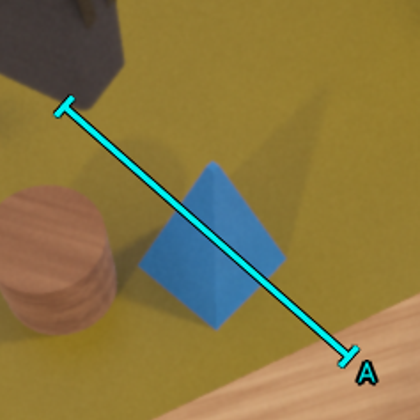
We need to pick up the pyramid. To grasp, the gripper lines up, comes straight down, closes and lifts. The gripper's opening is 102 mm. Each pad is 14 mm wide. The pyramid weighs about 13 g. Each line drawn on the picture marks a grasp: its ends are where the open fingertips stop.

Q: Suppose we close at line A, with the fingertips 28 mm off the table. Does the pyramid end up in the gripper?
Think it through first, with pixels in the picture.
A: Open fingertips: (64, 106) and (348, 356)
Way in: clear.
The fingers overlap it by 18 mm from their tips.
Width at the pads: 12 mm
Once gripped, the pads press on it about 15° from head-on.
Weight: about 13 g
Center of mass: (212, 240), 3 mm horizontally from the middle of where it's gripped
The pads can hold that.
Answer: Yes
